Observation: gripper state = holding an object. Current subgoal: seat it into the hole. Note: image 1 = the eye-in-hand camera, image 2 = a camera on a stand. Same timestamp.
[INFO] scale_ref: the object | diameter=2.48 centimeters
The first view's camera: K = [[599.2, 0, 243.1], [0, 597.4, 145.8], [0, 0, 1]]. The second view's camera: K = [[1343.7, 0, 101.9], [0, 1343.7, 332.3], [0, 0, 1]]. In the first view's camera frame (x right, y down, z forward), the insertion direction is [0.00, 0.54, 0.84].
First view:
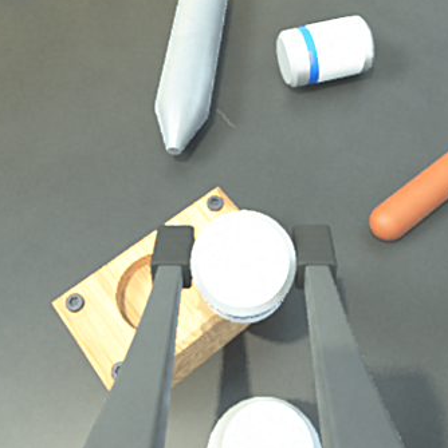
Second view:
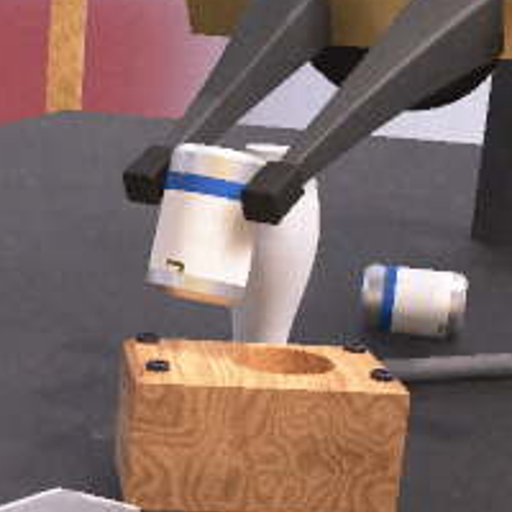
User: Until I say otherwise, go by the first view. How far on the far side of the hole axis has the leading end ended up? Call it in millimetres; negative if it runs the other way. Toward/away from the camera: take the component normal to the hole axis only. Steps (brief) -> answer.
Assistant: The first view: leading end at [244, 279], hole at [158, 291]
The second view: leading end at [192, 298], hole at [281, 360]
Let g be the gap along the axis, d the offset away from the first view's camera, and s the offset to the right in the first view
s ≈ 25.9 mm
In the first view it looks -6.2 mm out along the axis: 0.35 g + 0.92 d - 0.18 s = -6.2
In the second view it looks 13.4 mm out along the axis: 0.97 g - 0.24 d + 0.06 s = 13.4
Solving: g = 10.8 mm, d = -5.8 mm
Answer: -5.8
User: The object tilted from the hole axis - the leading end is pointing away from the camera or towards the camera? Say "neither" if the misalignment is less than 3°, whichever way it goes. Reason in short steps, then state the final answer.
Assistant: If it were straight, the object would be seen about 20° from end-on
It's seen about 7° from end-on
Its top leans 20 - 7 = 13° towards the camera, so its leading end points away from the camera
Answer: away
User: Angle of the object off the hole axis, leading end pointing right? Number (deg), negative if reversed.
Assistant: 3
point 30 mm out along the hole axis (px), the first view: [144, 254]
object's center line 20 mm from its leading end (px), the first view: [243, 270]
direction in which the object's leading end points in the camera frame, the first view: [0.00, 0.33, 0.94]
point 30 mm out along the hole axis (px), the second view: [293, 239]
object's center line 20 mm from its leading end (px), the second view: [208, 220]
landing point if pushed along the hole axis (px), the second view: [189, 339]
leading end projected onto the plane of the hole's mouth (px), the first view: [244, 291]
